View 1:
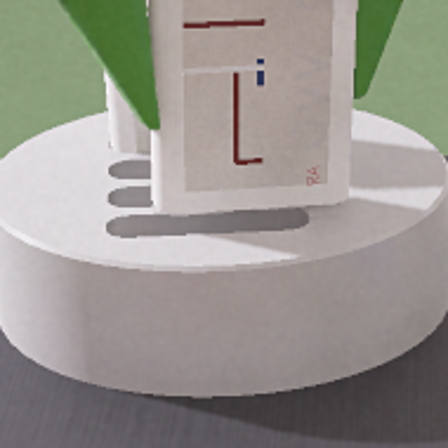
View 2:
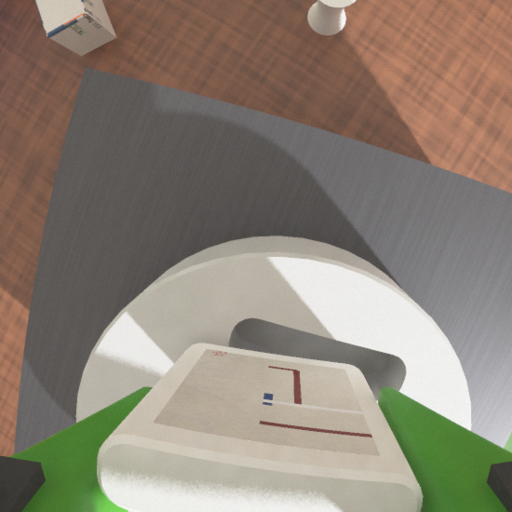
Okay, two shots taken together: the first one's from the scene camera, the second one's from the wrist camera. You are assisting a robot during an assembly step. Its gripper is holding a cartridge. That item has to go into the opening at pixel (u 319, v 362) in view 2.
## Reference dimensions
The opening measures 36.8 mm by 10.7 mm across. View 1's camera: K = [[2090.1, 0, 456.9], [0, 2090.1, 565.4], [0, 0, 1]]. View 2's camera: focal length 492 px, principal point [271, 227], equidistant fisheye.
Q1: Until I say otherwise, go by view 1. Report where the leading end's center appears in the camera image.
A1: [251, 199]

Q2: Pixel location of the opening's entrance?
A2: [208, 222]

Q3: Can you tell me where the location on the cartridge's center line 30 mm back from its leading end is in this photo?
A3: [252, 45]

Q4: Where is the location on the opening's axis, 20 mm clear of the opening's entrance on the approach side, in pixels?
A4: [200, 116]

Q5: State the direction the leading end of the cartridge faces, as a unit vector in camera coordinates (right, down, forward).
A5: [-0.07, 0.79, 0.61]

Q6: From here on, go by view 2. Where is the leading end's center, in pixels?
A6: [272, 377]

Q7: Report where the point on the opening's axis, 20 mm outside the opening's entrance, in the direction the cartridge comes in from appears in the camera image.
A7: [328, 407]

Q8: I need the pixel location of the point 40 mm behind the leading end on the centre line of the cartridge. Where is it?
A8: [261, 471]

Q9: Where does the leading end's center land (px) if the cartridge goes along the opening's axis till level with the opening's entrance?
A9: [272, 373]

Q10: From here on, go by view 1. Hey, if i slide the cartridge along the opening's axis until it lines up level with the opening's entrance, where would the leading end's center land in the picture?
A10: [251, 210]

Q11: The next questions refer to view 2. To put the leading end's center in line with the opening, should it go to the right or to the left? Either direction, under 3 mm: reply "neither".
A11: right

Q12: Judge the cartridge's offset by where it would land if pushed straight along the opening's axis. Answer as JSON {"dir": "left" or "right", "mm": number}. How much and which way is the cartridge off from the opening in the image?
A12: {"dir": "left", "mm": 9}

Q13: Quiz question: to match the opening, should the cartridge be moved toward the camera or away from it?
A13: Toward it

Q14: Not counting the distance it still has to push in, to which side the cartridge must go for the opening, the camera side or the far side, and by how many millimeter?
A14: To the camera side, 2 mm.

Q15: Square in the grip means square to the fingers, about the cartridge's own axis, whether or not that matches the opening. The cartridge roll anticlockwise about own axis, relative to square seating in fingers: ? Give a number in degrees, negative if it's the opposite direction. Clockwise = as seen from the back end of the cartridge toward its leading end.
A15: -8.3

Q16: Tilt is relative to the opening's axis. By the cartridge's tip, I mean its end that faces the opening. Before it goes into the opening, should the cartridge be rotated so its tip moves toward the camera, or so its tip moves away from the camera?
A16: It should be rotated so its tip moves toward the camera.

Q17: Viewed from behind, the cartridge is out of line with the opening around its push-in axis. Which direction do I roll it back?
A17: Clockwise

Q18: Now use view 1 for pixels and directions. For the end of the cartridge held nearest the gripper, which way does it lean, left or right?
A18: right

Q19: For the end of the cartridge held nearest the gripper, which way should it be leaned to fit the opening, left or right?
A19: left

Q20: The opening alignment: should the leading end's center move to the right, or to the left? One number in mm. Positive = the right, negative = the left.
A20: -8

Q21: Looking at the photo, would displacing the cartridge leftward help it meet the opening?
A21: Yes
